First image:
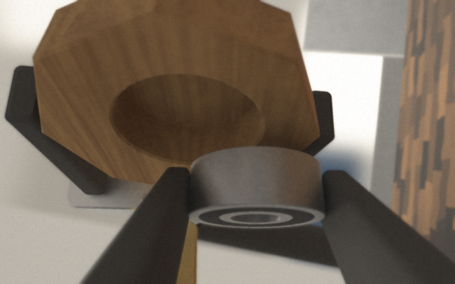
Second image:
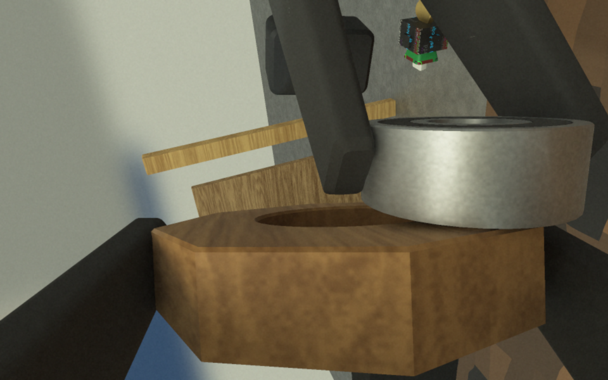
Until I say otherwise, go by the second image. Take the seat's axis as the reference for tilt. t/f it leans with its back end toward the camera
true
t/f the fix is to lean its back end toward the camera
false
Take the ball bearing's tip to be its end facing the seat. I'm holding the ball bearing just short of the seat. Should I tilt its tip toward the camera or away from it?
Toward the camera.
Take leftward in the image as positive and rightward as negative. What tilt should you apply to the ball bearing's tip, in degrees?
-4°
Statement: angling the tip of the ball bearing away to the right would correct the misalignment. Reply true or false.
true
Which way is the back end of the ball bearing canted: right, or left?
It's canted right.
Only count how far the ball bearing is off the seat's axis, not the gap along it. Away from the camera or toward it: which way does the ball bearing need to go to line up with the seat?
away
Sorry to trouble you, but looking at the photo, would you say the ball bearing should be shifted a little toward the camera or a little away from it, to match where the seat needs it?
away
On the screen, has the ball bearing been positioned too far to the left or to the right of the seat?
It has been positioned too far to the right.
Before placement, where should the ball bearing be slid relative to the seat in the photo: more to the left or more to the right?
It should be slid more to the left.
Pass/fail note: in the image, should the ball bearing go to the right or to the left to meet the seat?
To the left
